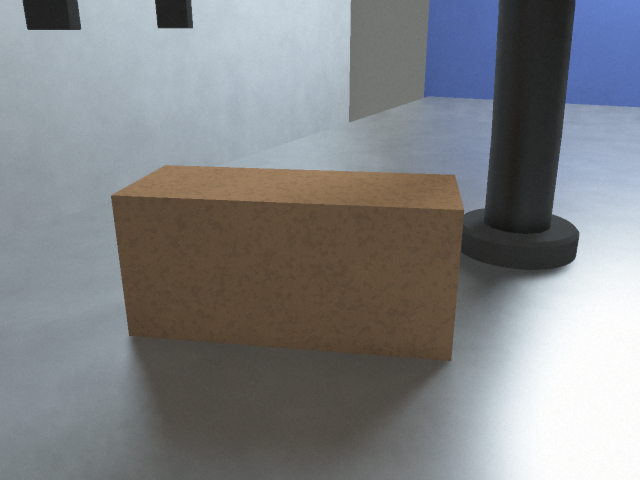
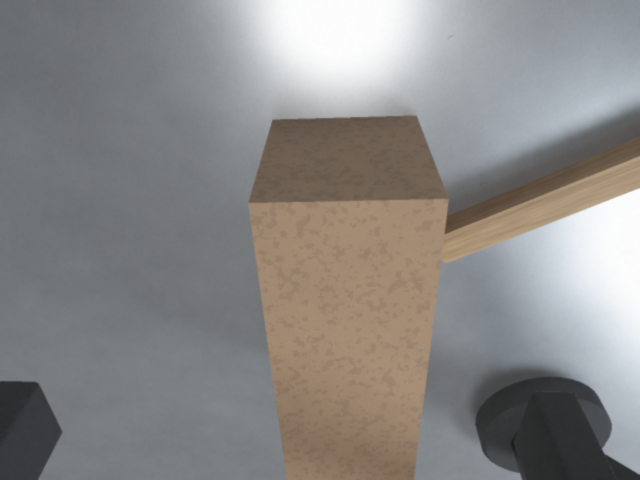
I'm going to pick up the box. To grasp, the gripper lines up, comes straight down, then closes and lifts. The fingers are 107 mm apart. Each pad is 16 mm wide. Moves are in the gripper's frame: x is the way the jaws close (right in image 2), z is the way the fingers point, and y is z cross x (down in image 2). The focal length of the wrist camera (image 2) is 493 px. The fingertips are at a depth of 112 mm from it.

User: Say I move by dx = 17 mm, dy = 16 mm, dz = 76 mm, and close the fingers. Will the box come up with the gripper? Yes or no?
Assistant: No

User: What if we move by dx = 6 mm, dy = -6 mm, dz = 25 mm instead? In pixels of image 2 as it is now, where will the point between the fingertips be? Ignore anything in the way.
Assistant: [314, 315]

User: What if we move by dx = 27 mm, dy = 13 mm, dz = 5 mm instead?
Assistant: [395, 429]

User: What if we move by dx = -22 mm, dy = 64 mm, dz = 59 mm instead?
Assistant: [249, 386]

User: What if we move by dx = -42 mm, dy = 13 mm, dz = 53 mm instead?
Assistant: [173, 299]

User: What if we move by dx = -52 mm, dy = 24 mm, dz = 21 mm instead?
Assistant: [115, 398]

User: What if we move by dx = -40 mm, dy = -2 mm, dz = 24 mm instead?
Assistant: [143, 328]

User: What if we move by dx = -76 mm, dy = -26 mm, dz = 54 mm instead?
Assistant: [36, 194]
